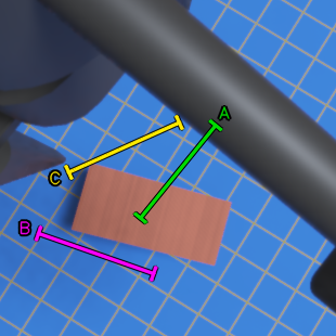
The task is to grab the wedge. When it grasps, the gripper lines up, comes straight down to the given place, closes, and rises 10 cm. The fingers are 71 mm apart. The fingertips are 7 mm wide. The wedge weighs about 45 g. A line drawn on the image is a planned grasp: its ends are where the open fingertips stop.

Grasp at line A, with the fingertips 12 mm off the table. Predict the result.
A finger hits the wedge on the way in.
